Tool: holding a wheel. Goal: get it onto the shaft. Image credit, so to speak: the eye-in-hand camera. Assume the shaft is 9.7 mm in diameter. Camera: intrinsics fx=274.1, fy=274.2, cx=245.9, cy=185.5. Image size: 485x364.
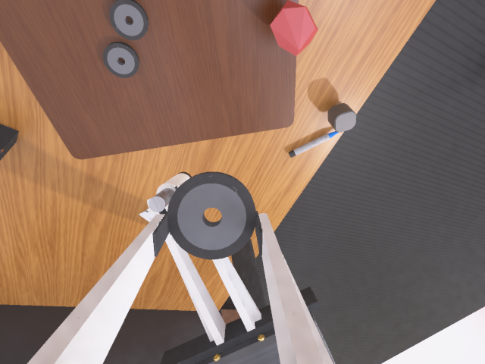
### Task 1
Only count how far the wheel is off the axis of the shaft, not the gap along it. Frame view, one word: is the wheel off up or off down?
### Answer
down

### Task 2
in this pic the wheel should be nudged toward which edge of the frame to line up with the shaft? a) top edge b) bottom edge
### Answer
a

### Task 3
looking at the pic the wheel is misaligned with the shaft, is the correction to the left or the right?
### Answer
to the left

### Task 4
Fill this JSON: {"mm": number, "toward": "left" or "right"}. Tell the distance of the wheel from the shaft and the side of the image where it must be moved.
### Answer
{"mm": 34, "toward": "left"}

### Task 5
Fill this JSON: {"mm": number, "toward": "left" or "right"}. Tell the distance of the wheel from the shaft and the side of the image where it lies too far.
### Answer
{"mm": 34, "toward": "right"}
